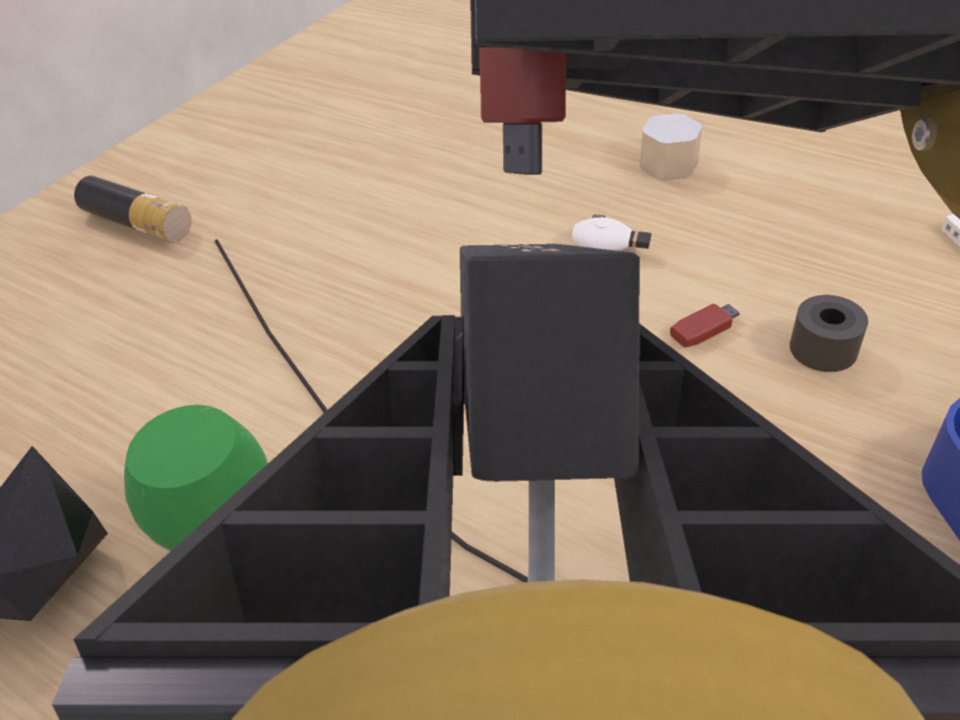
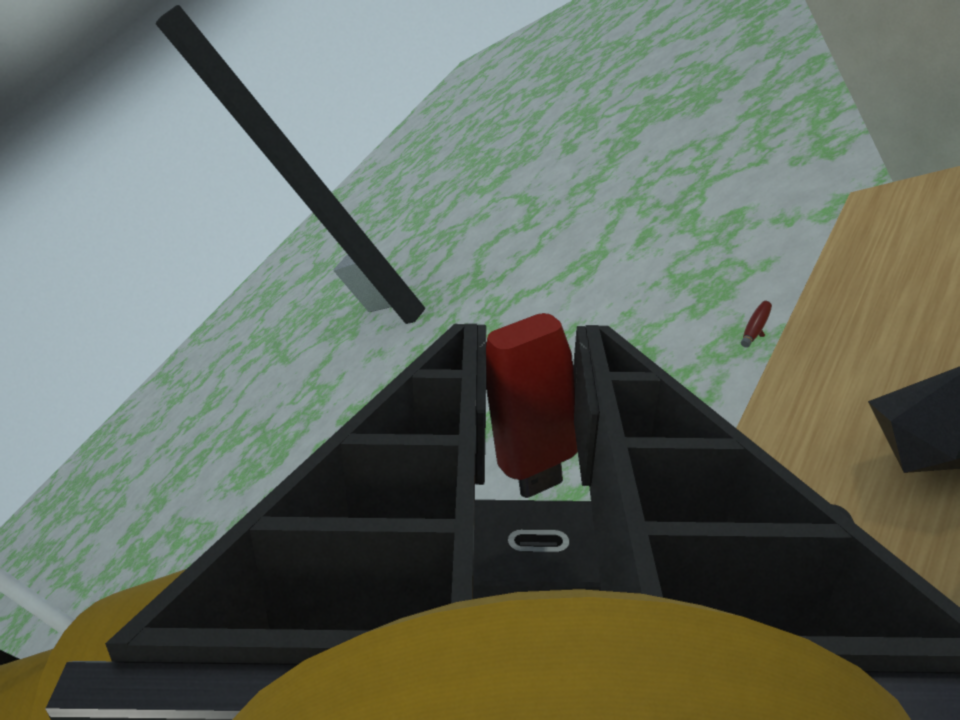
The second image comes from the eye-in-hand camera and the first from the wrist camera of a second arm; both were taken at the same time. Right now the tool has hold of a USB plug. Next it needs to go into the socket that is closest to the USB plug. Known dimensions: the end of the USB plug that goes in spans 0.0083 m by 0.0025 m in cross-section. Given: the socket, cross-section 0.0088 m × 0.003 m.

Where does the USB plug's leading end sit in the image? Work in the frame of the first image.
(522, 173)
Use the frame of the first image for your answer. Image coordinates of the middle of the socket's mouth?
(539, 250)
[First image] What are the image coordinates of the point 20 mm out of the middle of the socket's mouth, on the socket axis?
(538, 106)
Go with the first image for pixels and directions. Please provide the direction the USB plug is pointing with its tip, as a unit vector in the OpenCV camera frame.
[0.02, 0.96, 0.28]
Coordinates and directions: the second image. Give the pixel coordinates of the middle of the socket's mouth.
(538, 540)
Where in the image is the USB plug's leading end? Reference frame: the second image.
(541, 487)
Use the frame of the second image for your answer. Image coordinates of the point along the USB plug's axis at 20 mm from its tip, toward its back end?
(531, 396)
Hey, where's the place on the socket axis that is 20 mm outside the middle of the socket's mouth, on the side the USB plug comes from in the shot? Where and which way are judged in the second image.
(544, 456)
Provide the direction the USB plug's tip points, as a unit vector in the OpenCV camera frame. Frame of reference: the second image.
[0.12, 0.82, 0.56]
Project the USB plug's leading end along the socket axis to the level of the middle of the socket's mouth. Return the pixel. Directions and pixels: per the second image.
(538, 531)
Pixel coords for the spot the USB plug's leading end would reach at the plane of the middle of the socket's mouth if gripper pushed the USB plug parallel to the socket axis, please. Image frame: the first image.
(523, 250)
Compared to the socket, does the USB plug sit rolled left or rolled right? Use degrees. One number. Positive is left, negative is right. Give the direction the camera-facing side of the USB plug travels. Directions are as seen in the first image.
-27
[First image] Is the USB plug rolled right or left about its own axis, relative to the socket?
Right
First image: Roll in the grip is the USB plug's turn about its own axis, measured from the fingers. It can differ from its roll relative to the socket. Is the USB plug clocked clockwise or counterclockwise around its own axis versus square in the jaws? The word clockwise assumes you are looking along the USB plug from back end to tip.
Counterclockwise
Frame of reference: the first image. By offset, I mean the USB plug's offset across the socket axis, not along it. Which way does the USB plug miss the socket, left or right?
left
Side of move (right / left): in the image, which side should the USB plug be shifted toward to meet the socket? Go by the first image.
Right
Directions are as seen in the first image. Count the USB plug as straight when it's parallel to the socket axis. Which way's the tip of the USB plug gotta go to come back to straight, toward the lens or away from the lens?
Toward
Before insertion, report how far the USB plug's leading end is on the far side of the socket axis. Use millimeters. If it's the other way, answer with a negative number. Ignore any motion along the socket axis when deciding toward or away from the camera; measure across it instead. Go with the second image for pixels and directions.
2
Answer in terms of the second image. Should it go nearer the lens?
Yes
